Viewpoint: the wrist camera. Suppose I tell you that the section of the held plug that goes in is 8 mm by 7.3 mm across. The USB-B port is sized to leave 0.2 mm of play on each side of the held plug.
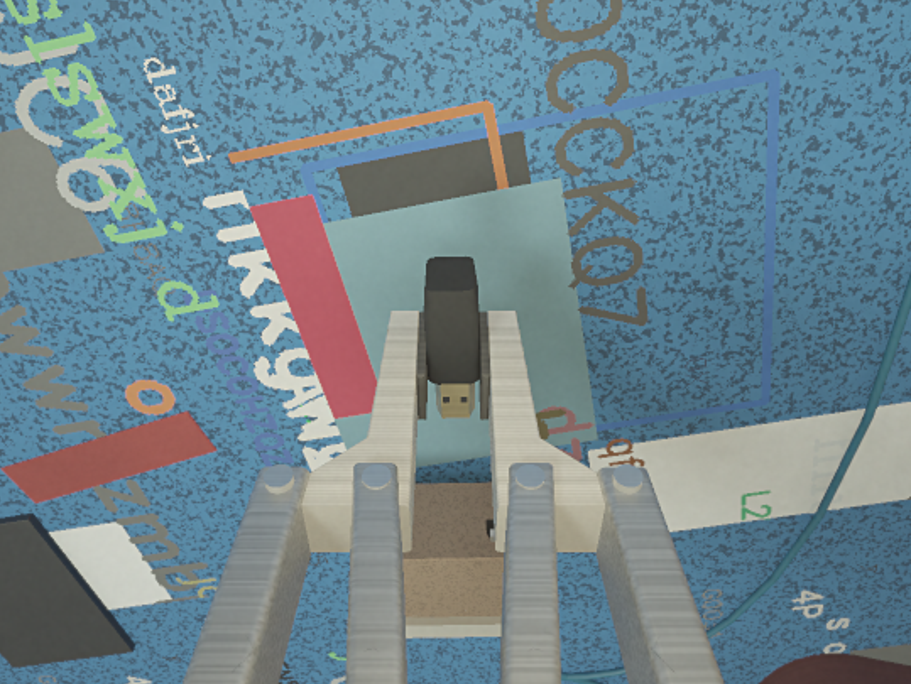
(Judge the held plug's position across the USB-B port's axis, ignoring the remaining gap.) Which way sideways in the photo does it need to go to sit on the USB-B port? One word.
right
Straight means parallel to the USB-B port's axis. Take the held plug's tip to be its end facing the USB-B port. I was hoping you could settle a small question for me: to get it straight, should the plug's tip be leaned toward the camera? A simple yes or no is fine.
Yes
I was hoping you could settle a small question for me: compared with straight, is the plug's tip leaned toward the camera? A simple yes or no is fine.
No
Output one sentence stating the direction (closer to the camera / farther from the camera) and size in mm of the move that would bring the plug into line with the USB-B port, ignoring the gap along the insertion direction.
Move it 15.2 mm farther from the camera.
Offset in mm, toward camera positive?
15.2 mm
